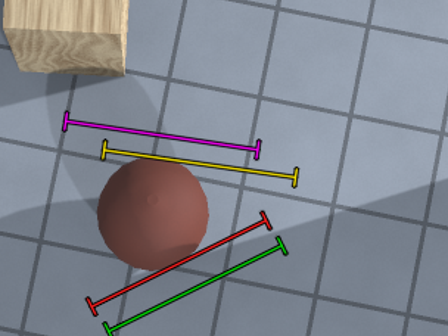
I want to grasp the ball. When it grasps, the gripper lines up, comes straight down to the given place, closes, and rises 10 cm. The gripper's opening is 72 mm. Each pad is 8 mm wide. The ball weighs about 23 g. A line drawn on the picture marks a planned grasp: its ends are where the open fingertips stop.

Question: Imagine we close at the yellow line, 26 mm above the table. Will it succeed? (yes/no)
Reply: no
